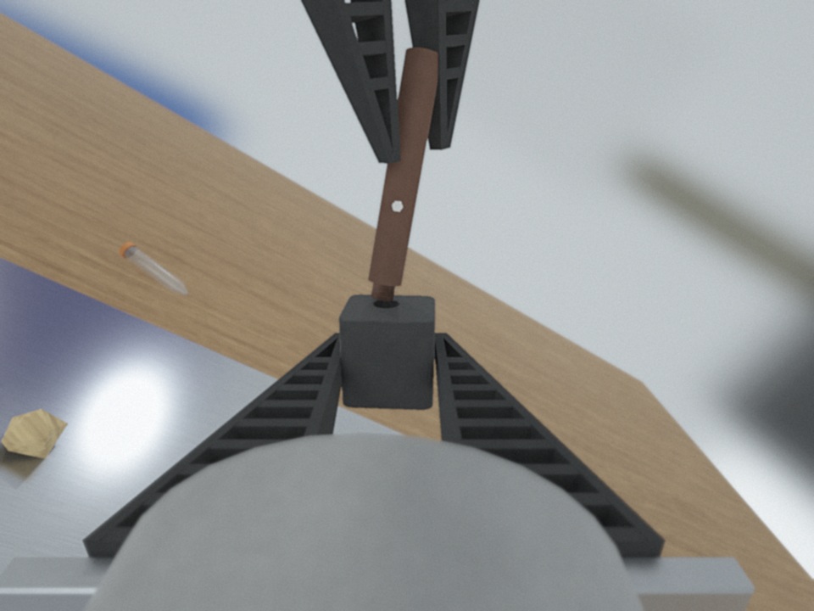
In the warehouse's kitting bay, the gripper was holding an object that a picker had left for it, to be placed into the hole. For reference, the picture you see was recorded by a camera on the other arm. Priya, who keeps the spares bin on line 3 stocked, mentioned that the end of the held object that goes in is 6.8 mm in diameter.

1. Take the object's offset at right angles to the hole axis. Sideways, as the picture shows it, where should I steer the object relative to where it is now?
Further right
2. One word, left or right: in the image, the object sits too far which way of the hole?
left
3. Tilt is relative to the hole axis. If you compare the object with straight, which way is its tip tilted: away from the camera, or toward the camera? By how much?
Toward the camera, 7.4 degrees
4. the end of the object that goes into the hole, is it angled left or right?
left
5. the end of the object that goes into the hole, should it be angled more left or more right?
right
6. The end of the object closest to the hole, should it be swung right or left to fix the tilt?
It should be swung right.
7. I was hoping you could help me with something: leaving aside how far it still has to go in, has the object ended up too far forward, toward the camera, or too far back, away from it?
back
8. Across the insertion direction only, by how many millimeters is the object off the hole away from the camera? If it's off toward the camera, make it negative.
+1.9 mm
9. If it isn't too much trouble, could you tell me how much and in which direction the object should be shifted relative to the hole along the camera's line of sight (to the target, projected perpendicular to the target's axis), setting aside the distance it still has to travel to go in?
1.9 mm toward the camera
